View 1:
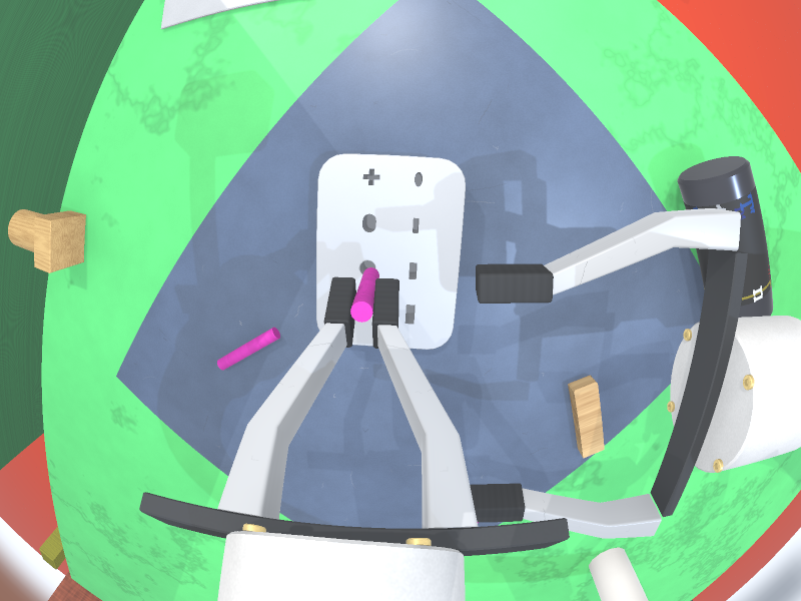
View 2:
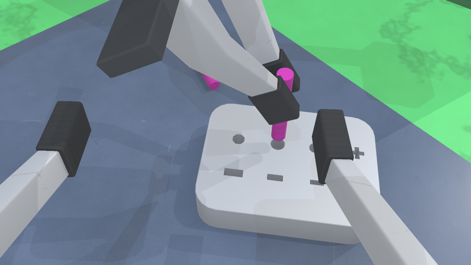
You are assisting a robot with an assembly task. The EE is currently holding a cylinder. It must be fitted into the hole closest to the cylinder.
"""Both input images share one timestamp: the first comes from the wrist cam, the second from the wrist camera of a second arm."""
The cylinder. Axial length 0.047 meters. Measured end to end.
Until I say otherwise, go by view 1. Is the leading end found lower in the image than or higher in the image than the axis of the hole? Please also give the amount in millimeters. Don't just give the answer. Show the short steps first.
Leading end at x=371, y=275, hole at x=367, y=268
Gap along the axis ≈ 11.6 mm
Pushed straight in, it lands at x=373, y=270
Its miss has a component of 1.8 px toward the bottom of the picture
Scale that way ≈ 2.04 px/mm
Offset = 1.8 / 2.04 = 0.9 mm
Answer: 0.9 mm lower
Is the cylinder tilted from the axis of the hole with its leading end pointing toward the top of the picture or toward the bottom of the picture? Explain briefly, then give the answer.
Leading end at x=371, y=275
30 mm back along its center line: x=365, y=296
If it were straight, that would be at x=363, y=292
The difference has a component of 3.3 px toward the bottom of the picture
At about 2.58 px/mm, that's 3.3 / 2.58 = 1.3 mm
Its back end leans asin(1.3 / 30) = 2° that way, so its leading end points toward the top of the picture
Answer: up
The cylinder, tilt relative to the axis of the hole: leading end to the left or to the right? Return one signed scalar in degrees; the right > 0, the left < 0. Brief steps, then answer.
Leading end at x=371, y=275
30 mm back along its center line: x=365, y=296
If it were straight, that would be at x=363, y=292
The difference has a component of 2.5 px to the right
At about 2.65 px/mm, that's 2.5 / 2.65 = 0.9 mm
Its back end leans asin(0.9 / 30) = 2° that way, so its leading end points to the left
Answer: -2
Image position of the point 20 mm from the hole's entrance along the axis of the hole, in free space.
x=362, y=277
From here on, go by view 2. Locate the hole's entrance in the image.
x=277, y=143
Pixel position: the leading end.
x=278, y=135
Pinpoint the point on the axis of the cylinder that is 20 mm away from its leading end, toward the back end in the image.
x=280, y=112
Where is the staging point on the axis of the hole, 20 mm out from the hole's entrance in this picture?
x=281, y=121
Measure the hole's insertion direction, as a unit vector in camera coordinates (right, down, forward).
[-0.03, 0.60, 0.80]
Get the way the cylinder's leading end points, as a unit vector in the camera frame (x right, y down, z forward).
[0.02, 0.58, 0.82]
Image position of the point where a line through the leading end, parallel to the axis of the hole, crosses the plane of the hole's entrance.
x=276, y=147
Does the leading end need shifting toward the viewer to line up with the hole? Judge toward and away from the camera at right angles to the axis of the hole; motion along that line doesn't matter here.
no
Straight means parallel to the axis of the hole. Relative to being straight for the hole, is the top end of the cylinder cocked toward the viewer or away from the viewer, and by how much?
Toward the viewer, 2°
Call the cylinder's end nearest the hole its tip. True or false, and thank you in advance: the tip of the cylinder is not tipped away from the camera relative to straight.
False
